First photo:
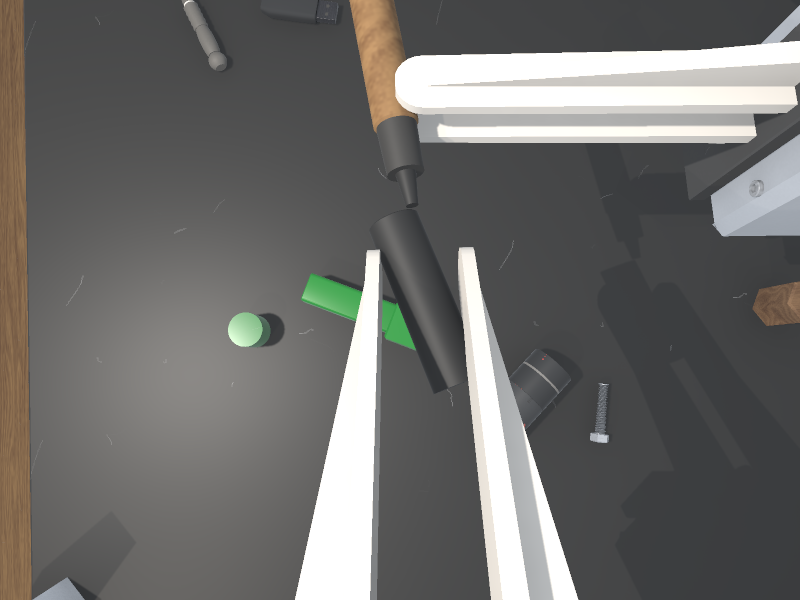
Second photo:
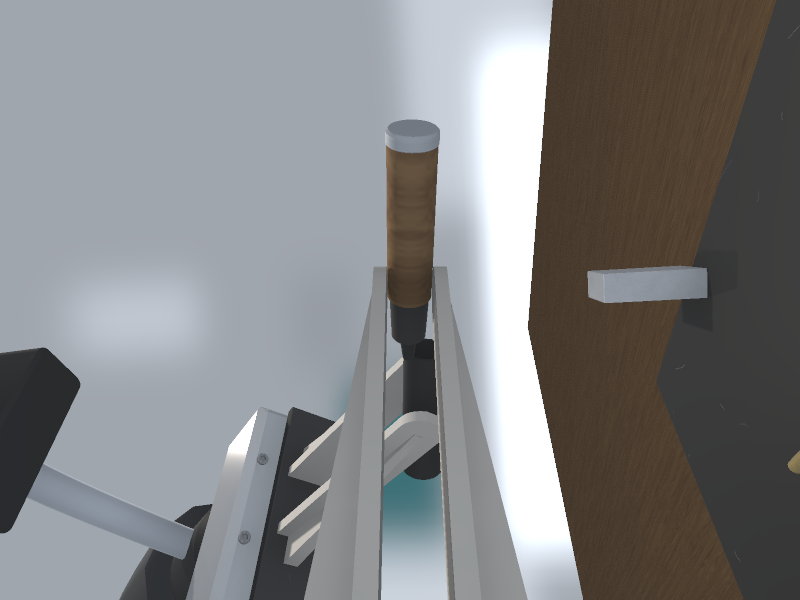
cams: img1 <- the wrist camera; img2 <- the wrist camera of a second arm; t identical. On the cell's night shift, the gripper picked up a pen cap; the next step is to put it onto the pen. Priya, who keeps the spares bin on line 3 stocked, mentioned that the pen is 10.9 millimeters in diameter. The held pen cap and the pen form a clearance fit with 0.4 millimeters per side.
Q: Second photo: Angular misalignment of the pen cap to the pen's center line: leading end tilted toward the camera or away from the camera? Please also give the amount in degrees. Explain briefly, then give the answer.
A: Leading end at [426, 349]
30 mm back along its center line: [423, 428]
If it were straight, that would be at [423, 416]
The difference has a component of 13.1 px toward the camera
At about 2.29 px/mm, that's 13.1 / 2.29 = 5.7 mm
Its rear end leans asin(5.7 / 30) = 11° that way, so its leading end points away from the camera
So: Away, 11°
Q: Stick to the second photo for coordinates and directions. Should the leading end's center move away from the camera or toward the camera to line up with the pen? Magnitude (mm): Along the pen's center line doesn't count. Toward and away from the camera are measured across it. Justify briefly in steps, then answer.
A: The second photo: leading end at [426, 349], pen at [408, 356]
The first photo: leading end at [393, 221], pen at [412, 205]
Let g be the gap along the axis, d the offset away from the second photo's camera, and s the offset to the right in the second photo
s ≈ 5.3 mm
In the second photo it looks -2.5 mm out along the axis: 0.74 g - 0.67 d + 0.01 s = -2.5
In the first photo it looks -5.7 mm across the axis (right is positive): -1.0 d - 0.06 s = -5.7
Solving: g = 1.4 mm, d = 5.4 mm
So: Toward, 5.4 mm
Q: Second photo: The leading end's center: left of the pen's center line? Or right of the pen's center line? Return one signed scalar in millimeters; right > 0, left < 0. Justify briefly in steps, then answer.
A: Leading end at [426, 349], pen at [408, 356]
Gap along the axis ≈ 1.4 mm
Pushed straight on, it lands at [426, 345]
Its miss has a component of 17.7 px right
Scale that way ≈ 3.32 px/mm
Offset = 17.7 / 3.32 = 5.3 mm
So: 5.3
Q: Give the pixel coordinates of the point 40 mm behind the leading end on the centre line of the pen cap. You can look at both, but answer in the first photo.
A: [450, 362]
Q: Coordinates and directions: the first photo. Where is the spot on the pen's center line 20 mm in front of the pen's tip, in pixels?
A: [426, 280]
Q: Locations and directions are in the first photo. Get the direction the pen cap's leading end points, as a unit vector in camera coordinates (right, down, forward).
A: [-0.36, -0.91, 0.19]
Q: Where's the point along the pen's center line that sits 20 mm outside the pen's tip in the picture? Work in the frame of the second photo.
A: [407, 403]
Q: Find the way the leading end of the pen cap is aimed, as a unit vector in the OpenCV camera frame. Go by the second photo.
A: [0.01, -0.90, -0.43]
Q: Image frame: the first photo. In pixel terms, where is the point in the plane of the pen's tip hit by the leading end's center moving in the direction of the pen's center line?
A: [392, 216]
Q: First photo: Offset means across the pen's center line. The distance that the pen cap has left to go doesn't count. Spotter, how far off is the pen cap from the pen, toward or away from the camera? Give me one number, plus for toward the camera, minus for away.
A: -5.1 mm
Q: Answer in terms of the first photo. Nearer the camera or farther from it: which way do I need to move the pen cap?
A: Nearer the camera.
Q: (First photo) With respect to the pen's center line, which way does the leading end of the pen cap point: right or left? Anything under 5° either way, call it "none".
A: Left
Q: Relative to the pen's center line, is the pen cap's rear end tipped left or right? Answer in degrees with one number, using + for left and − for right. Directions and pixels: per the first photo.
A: -11
